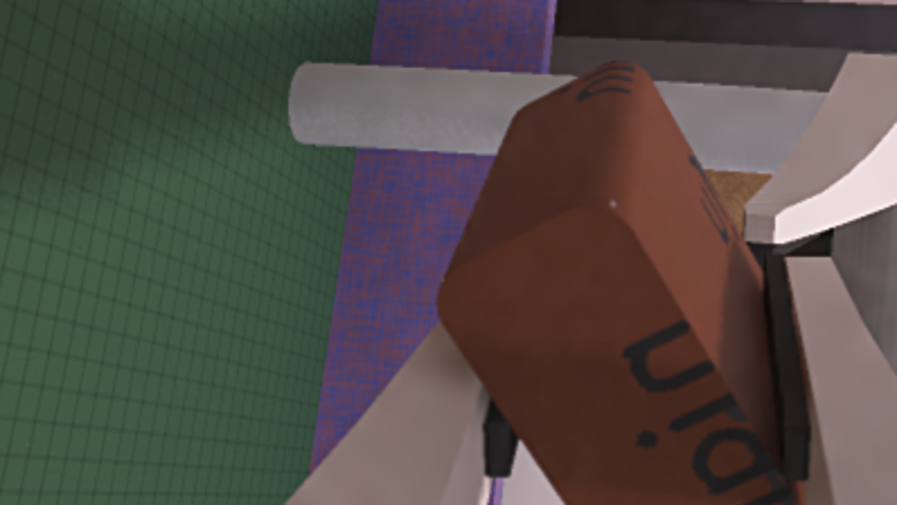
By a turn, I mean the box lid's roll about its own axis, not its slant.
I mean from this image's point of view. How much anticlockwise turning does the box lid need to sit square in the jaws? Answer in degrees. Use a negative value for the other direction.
-29
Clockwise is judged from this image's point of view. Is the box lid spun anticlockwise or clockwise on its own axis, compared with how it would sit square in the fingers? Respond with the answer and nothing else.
anticlockwise
